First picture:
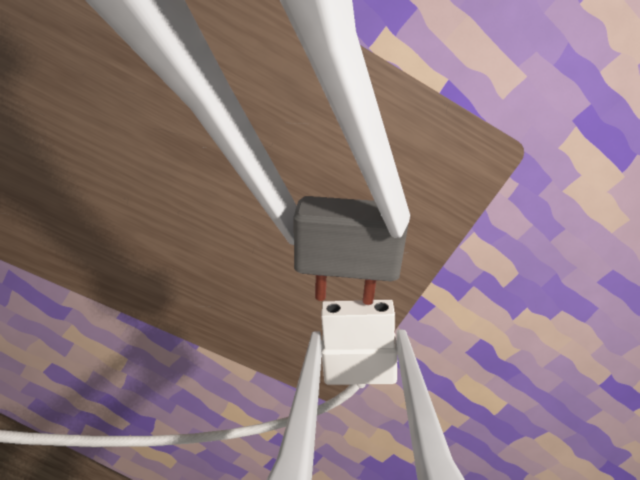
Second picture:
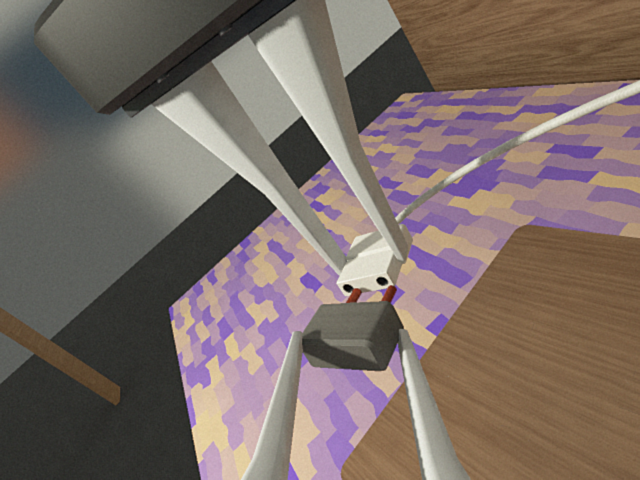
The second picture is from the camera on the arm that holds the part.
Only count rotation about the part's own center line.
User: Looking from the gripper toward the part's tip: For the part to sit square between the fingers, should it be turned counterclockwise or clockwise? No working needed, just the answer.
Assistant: clockwise

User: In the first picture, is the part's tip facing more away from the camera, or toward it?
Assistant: away

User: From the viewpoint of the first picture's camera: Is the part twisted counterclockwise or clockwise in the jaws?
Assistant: counterclockwise

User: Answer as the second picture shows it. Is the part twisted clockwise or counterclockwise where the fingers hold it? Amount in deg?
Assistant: 26 degrees counterclockwise

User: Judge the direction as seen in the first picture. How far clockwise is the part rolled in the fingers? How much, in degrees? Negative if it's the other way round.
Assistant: -26
